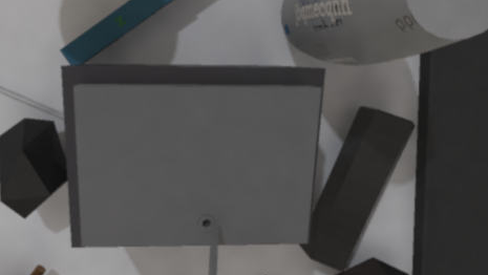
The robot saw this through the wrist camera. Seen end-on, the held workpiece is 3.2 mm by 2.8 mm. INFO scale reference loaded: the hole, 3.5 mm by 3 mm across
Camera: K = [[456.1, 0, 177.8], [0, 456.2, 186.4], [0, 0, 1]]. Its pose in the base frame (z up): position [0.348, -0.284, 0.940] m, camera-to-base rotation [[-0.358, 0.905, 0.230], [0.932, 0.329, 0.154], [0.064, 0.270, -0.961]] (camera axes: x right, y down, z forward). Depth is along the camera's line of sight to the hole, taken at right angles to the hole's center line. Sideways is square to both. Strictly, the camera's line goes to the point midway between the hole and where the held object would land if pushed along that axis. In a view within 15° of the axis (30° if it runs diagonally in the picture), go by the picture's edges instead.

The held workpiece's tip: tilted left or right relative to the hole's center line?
Right
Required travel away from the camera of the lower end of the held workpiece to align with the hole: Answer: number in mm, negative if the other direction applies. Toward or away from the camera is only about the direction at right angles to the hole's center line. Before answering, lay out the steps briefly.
Tip at [215, 224], hole at [206, 223]
Gap along the axis ≈ 0.5 mm
Pushed straight in, it lands at [215, 224]
Its miss has a component of 3.6 px away from the camera
Scale that way ≈ 2.42 px/mm
Offset = 3.6 / 2.42 = 1.5 mm
=> -1.5
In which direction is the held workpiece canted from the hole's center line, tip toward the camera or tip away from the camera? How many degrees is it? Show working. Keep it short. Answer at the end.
Tip at [215, 224]
20 mm back along its center line: [213, 256]
If it were straight, that would be at [223, 245]
The difference has a component of 7.6 px away from the camera
At about 2.66 px/mm, that's 7.6 / 2.66 = 2.9 mm
Its rear end leans asin(2.9 / 20) = 8° that way, so its tip points toward the camera
=> Toward, 8°
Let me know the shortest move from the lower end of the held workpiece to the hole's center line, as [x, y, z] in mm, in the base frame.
[0.8, -3.2, 0.0]
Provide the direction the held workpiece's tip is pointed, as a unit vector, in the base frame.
[-0.26, 0.07, -0.96]
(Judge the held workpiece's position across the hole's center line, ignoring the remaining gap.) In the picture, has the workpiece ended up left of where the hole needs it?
No
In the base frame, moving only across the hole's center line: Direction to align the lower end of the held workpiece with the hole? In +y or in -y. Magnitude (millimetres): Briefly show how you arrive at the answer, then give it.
Move right ≈ -2.9 mm, along [-0.66, 0.75, 0.00]
Move away from the camera ≈ -1.5 mm, along [0.75, 0.66, 0.00]
y: -2.9 × 0.75 + -1.5 × 0.66 = -3.2 mm
=> -y, 3.2 mm
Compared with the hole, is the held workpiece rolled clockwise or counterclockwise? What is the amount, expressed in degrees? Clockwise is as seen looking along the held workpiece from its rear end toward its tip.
Can't tell exactly from this view: somewhere between 20° clockwise and 13° counterclockwise. I'd look again from closer, or from another side.
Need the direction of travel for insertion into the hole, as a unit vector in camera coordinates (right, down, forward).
[-0.06, -0.27, 0.96]
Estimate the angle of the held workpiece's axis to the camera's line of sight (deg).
33°
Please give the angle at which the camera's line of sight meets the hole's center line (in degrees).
22°
